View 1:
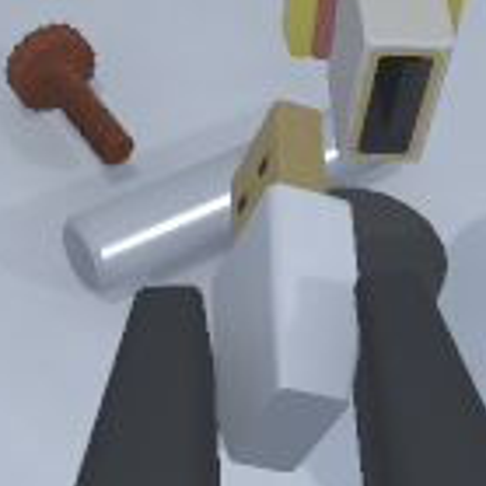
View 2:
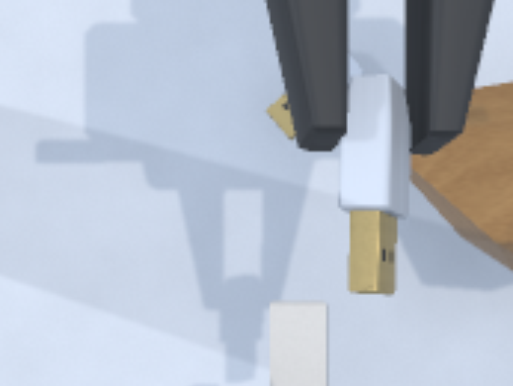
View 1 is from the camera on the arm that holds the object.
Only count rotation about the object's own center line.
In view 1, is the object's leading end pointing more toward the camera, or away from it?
away
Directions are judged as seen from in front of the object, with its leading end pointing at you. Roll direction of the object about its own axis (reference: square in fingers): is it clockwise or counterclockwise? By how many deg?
counterclockwise, 25°
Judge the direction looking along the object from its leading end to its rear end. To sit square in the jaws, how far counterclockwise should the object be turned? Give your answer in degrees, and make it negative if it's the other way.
-25
